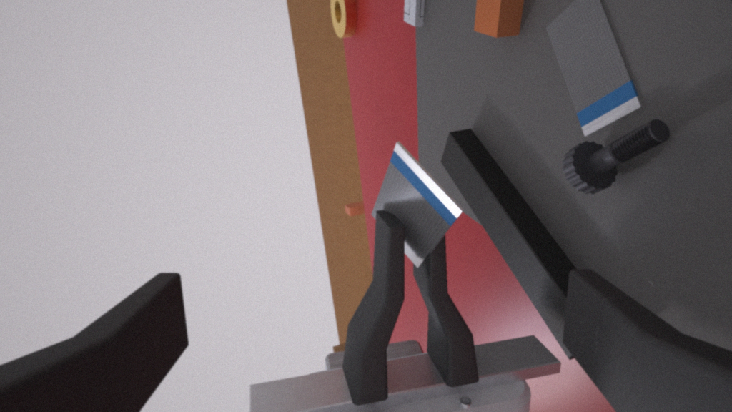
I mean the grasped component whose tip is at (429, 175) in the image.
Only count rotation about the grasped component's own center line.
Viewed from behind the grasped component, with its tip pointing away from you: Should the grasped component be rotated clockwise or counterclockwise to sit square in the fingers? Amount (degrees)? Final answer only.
Counterclockwise, 29.3°
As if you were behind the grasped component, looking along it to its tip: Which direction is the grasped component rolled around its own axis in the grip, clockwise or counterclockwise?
Clockwise
